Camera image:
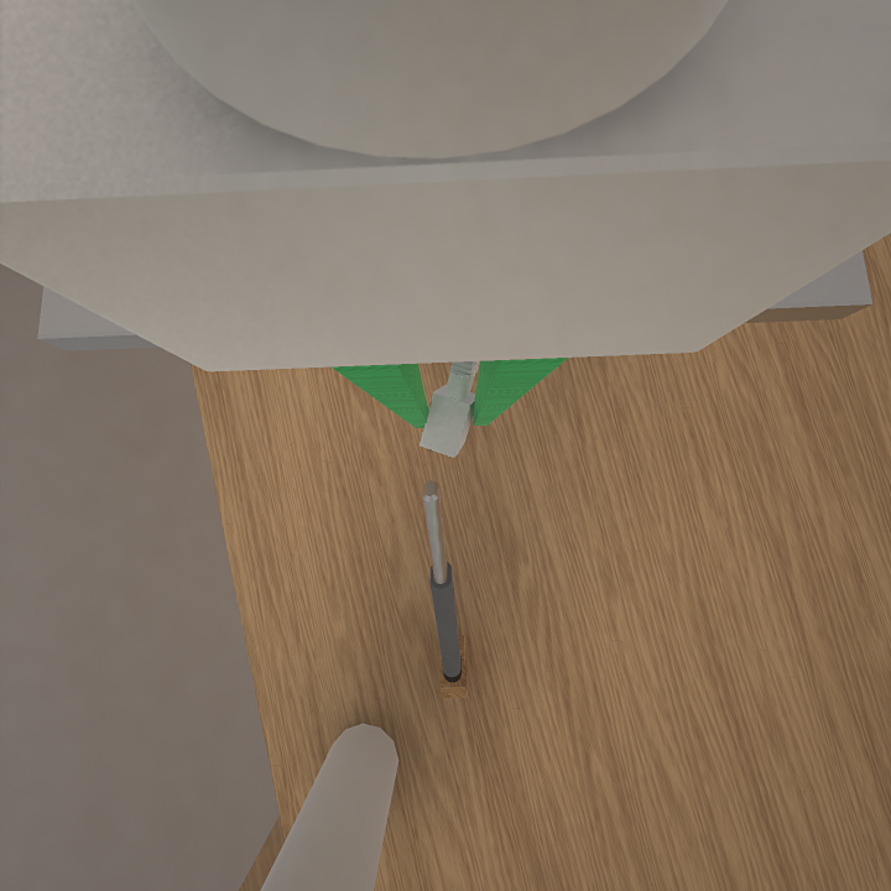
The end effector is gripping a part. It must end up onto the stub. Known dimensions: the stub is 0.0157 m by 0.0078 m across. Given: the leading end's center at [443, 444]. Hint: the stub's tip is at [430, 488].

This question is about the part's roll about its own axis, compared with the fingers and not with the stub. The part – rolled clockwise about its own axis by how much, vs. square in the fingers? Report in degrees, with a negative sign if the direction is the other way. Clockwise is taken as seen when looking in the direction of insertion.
13

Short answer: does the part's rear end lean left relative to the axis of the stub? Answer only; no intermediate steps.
No

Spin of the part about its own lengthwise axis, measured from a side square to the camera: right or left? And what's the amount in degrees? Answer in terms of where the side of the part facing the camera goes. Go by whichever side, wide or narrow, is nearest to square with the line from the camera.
8 degrees left

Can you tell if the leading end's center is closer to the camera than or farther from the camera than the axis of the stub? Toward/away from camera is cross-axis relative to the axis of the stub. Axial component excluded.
Farther

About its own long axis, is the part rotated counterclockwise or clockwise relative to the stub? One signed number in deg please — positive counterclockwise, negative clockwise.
-15

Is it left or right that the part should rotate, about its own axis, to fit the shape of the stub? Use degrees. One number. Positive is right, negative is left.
15

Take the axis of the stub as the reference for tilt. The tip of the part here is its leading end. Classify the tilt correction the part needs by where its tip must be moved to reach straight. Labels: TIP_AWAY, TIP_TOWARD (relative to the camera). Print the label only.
TIP_AWAY

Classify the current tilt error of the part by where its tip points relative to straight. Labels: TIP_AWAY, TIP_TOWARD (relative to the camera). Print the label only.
TIP_TOWARD
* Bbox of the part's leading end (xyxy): [418, 431, 464, 458]
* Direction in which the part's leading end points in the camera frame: [-0.26, 0.90, 0.34]
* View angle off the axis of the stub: 49 degrees
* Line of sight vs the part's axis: 70 degrees
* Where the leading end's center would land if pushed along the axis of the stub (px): [446, 480]
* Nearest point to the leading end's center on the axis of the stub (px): [425, 451]
